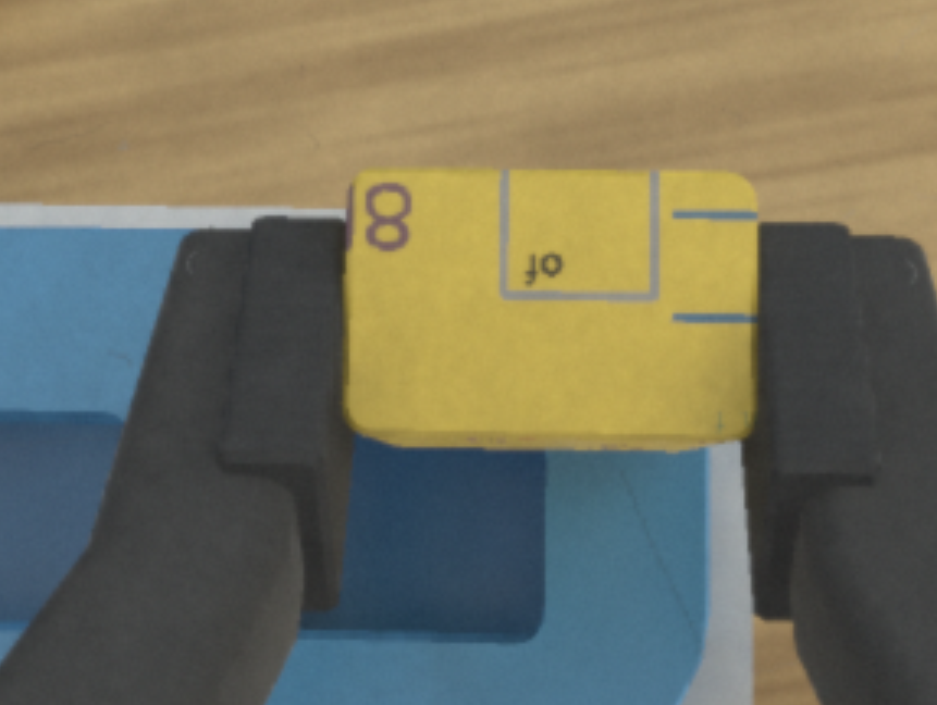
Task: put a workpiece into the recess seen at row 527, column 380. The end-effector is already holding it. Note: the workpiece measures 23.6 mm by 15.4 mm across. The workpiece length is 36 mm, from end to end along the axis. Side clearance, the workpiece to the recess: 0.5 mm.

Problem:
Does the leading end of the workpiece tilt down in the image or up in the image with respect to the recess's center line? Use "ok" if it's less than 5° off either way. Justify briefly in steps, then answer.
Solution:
Leading end at (540, 343)
30 mm back along its center line: (548, 310)
If it were straight, that would be at (539, 295)
The difference has a component of 14.9 px down in the image
At about 16.69 px/mm, that's 14.9 / 16.69 = 0.9 mm
Its back end leans asin(0.9 / 30) = 2° that way, so its leading end points up in the image
Final answer: ok

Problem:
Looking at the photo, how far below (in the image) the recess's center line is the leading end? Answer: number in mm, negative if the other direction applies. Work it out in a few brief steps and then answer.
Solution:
Leading end at (540, 343), recess at (380, 527)
Gap along the axis ≈ 3.2 mm
Pushed straight in, it lands at (540, 347)
Its miss has a component of 179.7 px up in the image
Scale that way ≈ 13.44 px/mm
Offset = 179.7 / 13.44 = 13.4 mm
Final answer: -13.4

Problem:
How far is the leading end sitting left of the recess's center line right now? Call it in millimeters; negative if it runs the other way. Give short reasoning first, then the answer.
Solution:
Leading end at (540, 343), recess at (380, 527)
Gap along the axis ≈ 3.2 mm
Pushed straight in, it lands at (540, 347)
Its miss has a component of 160.2 px right
Scale that way ≈ 13.33 px/mm
Offset = 160.2 / 13.33 = 12.0 mm
Final answer: -12.0

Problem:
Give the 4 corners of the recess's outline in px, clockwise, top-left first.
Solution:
(221, 413), (546, 420), (544, 644), (212, 636)

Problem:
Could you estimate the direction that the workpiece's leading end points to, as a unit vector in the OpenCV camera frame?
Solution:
[0.03, 0.15, 0.99]

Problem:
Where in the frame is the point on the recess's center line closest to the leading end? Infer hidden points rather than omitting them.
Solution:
(377, 527)
